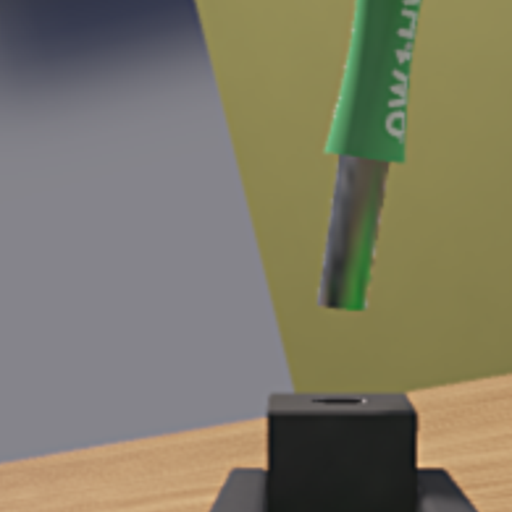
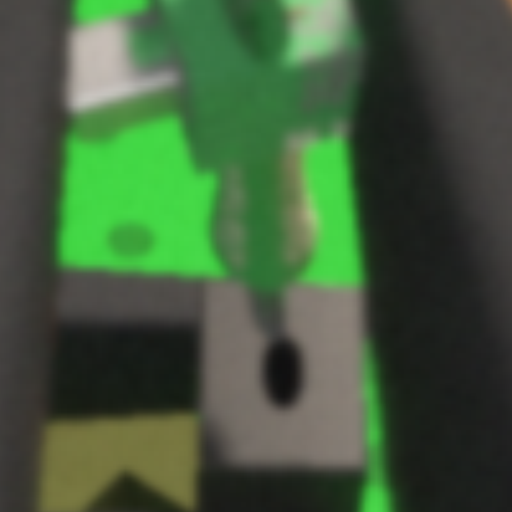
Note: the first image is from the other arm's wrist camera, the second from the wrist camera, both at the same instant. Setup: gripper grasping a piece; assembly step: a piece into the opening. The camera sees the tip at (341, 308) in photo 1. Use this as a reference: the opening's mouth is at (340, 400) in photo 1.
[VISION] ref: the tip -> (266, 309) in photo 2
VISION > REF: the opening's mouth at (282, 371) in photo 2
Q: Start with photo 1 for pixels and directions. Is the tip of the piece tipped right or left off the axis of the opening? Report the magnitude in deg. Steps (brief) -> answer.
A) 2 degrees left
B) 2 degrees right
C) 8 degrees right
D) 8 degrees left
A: Tip at (341, 308)
20 mm back along its center line: (371, 116)
If it were straight, that would be at (343, 115)
The difference has a component of 27.7 px right
At about 9.67 px/mm, that's 27.7 / 9.67 = 2.9 mm
Its rear end leans asin(2.9 / 20) = 8° that way, so its tip points left
Answer: D
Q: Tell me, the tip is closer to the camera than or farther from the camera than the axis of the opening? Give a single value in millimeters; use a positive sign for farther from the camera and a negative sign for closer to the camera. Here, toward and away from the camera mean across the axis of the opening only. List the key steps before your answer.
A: Photo 1: tip at (341, 308), opening at (340, 400)
Photo 2: tip at (266, 309), opening at (282, 371)
Let g be the gap along the axis, d the offset away from photo 1's camera, and s the offset to the right in photo 1
s ≈ 0.1 mm
In photo 1 it looks 10.0 mm out along the axis: 0.99 g + 0.15 d = 10.0
In photo 2 it looks -1.6 mm across the axis (right is positive): 1.0 d + 0.05 s = -1.6
Solving: g = 10.3 mm, d = -1.6 mm
Answer: -1.6
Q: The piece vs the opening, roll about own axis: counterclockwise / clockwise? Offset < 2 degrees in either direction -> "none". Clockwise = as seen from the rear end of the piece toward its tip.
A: counterclockwise
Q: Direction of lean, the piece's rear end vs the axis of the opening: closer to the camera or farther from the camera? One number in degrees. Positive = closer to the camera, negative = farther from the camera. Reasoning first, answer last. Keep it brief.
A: If it were straight, the piece would be seen about 85° from end-on
It's seen about 83° from end-on
Its rear end leans 85 - 83 = 2° closer to the camera, so its tip points farther from the camera
Answer: 2
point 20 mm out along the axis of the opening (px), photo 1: (341, 216)
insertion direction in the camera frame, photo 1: [0.00, 0.98, 0.22]
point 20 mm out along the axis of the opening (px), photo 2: (294, 245)
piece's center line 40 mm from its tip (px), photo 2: (255, 83)
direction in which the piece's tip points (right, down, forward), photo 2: [0.08, 0.48, 0.87]
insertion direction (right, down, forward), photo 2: [0.02, 0.60, 0.80]
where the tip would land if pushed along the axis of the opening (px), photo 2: (261, 371)
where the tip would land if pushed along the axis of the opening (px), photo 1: (341, 403)
